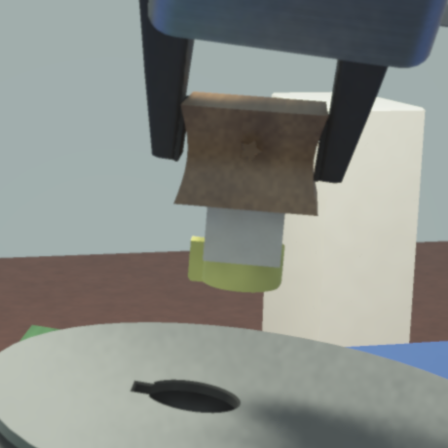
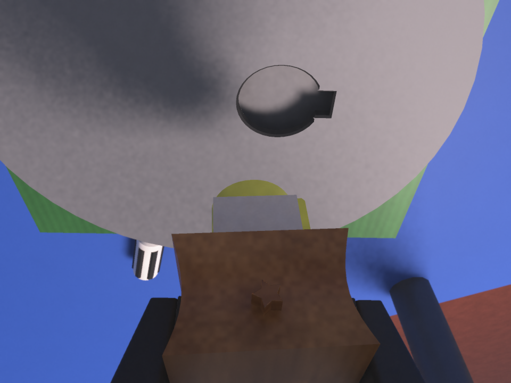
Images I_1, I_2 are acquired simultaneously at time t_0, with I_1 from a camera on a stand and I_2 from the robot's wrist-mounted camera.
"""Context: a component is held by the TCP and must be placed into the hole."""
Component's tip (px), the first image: (241,282)
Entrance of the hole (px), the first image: (192,395)
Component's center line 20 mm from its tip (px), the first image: (247,209)
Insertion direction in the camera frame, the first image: [-0.12, 0.96, 0.27]
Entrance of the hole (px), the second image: (279,103)
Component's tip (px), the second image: (251,206)
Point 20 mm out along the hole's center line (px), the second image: (282,148)
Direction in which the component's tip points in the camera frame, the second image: [-0.07, -0.72, 0.69]
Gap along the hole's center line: 29.3 mm
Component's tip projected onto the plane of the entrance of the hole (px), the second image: (251,136)
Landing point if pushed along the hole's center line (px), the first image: (225,386)
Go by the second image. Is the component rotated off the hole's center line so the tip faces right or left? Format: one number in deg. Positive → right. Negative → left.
-4
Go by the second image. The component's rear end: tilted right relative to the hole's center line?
Yes
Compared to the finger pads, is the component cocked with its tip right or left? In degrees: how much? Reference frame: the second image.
4 deg left
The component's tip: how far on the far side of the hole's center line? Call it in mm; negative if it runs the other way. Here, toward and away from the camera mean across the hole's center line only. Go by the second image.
12.2
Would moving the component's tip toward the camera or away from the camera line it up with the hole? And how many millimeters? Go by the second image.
12.2 mm toward
